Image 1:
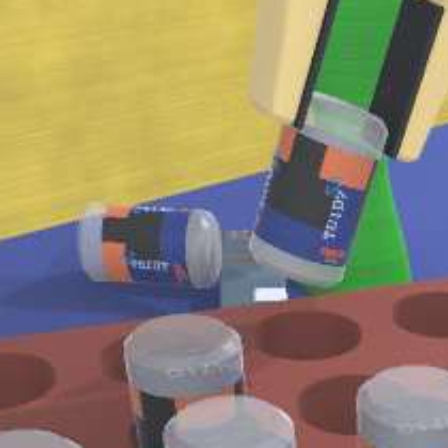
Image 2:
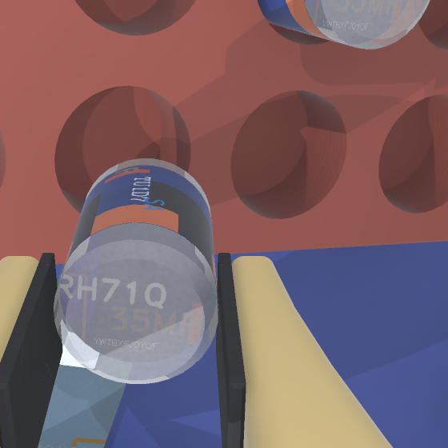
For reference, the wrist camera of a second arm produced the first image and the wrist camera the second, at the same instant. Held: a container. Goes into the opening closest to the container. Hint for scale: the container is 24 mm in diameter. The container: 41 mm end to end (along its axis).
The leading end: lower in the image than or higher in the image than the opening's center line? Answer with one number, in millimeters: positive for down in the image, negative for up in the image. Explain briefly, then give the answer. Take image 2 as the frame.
Leading end at [147, 216], opening at [124, 158]
Gap along the axis ≈ 14.2 mm
Pushed straight in, it lands at [124, 193]
Its miss has a component of 34.8 px down in the image
Scale that way ≈ 4.79 px/mm
Offset = 34.8 / 4.79 = 7.3 mm
So: 7.3

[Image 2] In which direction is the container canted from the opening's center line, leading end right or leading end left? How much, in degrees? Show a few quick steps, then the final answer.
Leading end at [147, 216]
30 mm back along its center line: [139, 288]
If it were straight, that would be at [209, 279]
The difference has a component of 66.9 px left
At about 6.06 px/mm, that's 66.9 / 6.06 = 11.0 mm
Its rear end leans asin(11.0 / 30) = 22° that way, so its leading end points right
So: right, 22 deg

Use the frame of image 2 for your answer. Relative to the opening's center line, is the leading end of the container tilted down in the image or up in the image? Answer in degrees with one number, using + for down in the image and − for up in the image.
-1
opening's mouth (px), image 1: [306, 334]
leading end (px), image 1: [293, 270]
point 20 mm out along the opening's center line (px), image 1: [302, 258]
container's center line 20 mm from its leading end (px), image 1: [316, 191]
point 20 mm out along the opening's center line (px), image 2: [159, 188]
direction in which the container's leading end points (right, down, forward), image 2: [0.00, -0.47, 0.88]
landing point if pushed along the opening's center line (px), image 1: [296, 322]
